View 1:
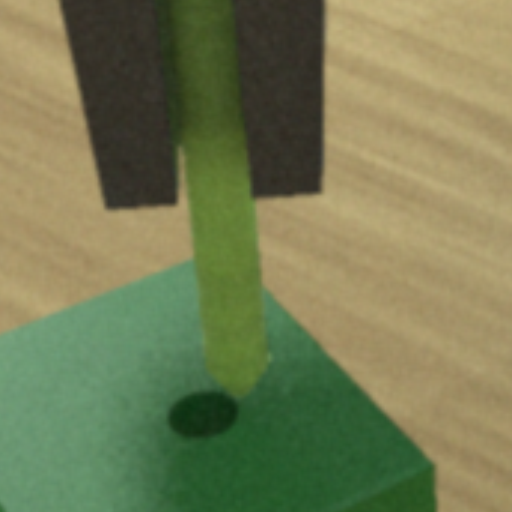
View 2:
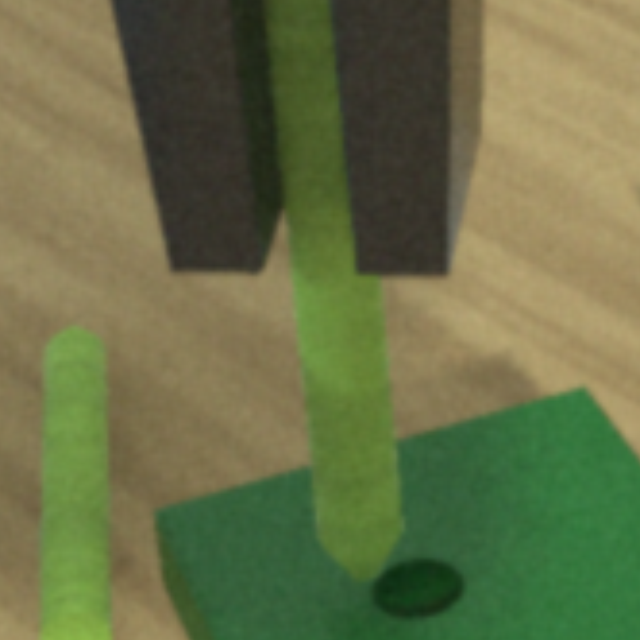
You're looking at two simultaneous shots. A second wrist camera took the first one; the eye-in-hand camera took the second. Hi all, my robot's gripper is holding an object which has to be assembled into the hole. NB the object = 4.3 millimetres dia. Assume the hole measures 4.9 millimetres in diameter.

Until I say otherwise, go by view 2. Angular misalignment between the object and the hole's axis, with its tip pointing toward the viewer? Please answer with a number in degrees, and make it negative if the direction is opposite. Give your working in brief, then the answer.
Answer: If it were straight, the object would be seen about 51° from end-on
It's seen about 53° from end-on
Its top leans 53 - 51 = 2° away from the viewer, so its tip points toward the viewer
So: 2
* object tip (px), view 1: (240, 388)
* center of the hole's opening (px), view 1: (203, 414)
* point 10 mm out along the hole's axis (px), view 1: (190, 300)
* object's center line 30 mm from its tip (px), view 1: (204, 24)
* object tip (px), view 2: (364, 571)
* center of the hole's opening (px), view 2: (418, 588)
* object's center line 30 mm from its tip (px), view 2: (315, 52)
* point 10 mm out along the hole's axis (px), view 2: (405, 434)
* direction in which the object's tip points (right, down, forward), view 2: [-0.01, 0.88, 0.47]
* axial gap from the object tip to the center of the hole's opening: 1.6 mm
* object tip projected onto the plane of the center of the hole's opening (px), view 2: (366, 594)
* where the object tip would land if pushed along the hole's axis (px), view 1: (241, 405)
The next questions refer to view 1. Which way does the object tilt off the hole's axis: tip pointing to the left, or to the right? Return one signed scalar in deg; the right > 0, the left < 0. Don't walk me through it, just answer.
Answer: 0
